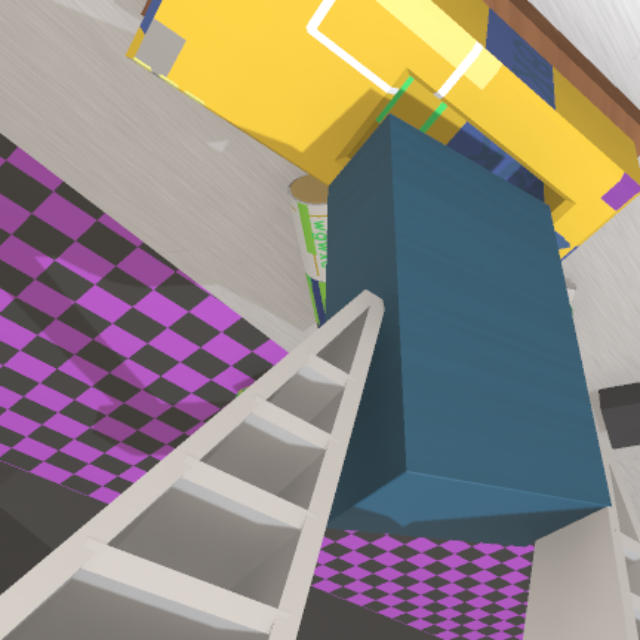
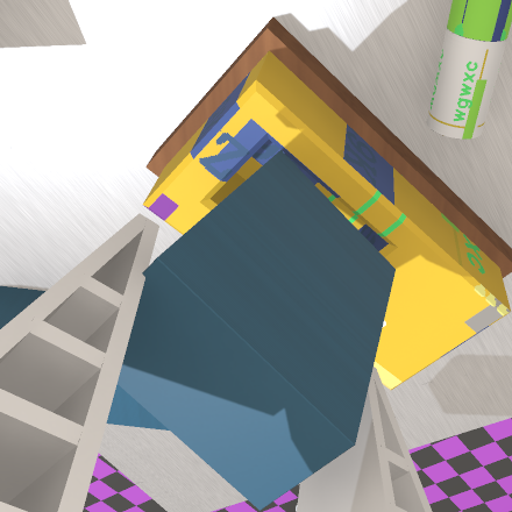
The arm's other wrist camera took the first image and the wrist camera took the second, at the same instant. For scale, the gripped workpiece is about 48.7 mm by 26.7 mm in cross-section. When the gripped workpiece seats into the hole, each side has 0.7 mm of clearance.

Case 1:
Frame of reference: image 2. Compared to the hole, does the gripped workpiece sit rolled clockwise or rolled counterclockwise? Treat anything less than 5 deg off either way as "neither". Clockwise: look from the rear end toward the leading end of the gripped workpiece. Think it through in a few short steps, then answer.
Across its leading end, its midline runs from (250, 180) to (364, 294)
Matched to the hole, that would run from (250, 180) to (364, 294)
So it's rolled about 0°
Final answer: neither
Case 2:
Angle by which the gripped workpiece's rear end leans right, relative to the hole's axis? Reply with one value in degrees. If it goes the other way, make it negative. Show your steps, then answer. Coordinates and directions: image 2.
Leading end at (308, 238)
50 mm back along its center line: (263, 312)
If it were straight, that would be at (290, 352)
The difference has a component of 33.5 px left
At about 4.27 px/mm, that's 33.5 / 4.27 = 7.8 mm
Its rear end leans asin(7.8 / 50) = 9° that way, so its leading end points right
Final answer: -9
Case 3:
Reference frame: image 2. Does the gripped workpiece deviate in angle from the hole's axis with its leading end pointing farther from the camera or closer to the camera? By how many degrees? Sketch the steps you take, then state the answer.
Leading end at (308, 238)
50 mm back along its center line: (263, 312)
If it were straight, that would be at (290, 352)
The difference has a component of 30.2 px closer to the camera
At about 3.17 px/mm, that's 30.2 / 3.17 = 9.5 mm
Its rear end leans asin(9.5 / 50) = 11° that way, so its leading end points farther from the camera
Final answer: farther, 11 deg
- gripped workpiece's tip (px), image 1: (444, 196)
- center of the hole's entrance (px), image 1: (459, 183)
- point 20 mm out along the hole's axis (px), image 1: (454, 228)
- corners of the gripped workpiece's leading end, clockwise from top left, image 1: (389, 112), (549, 205), (486, 259), (327, 186)
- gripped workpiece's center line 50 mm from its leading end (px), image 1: (461, 364)
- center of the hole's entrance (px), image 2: (300, 225)
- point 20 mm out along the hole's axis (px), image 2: (293, 262)
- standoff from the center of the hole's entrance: 6.8 mm
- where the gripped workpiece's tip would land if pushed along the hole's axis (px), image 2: (310, 226)
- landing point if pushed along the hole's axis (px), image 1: (446, 181)
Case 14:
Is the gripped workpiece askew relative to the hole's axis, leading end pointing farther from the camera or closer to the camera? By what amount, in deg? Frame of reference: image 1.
closer, 11 deg
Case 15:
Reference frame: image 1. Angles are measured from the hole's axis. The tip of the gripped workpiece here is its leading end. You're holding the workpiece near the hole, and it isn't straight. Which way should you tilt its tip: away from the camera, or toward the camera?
away
